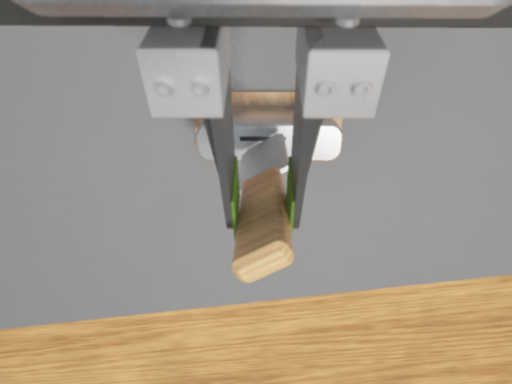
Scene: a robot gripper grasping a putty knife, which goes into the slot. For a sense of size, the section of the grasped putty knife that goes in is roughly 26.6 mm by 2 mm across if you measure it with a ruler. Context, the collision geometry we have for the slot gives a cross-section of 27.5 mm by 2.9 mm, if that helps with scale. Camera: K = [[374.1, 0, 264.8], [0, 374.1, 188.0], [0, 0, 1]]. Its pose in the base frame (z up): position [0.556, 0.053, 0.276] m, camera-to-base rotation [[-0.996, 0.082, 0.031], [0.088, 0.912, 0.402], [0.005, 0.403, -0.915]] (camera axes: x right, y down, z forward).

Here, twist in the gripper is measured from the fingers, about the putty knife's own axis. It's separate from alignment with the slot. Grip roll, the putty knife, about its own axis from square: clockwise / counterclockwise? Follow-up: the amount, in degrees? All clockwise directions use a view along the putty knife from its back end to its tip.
Counterclockwise, 29 degrees
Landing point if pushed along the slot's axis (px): [263, 140]
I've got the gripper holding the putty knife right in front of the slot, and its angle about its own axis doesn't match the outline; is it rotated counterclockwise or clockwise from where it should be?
It's rotated 29° counterclockwise from where it should be.
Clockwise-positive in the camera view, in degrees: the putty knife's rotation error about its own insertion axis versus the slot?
-29°
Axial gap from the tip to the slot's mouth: 3 mm
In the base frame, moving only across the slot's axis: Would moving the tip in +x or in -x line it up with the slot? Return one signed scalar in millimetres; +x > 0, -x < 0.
0
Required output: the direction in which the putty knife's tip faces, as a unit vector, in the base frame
[0.00, 0.00, -1.00]
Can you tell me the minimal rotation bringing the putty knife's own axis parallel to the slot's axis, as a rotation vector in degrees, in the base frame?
[0, 0, 0]
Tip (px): [263, 142]
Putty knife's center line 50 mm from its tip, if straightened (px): [262, 172]
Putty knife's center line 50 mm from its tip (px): [262, 172]
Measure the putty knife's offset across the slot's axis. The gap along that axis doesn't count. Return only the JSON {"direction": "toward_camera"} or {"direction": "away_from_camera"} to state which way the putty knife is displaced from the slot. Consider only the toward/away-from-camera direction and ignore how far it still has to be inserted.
{"direction": "away_from_camera"}
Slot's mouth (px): [262, 138]
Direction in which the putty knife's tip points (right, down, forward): [0.00, -0.40, 0.92]
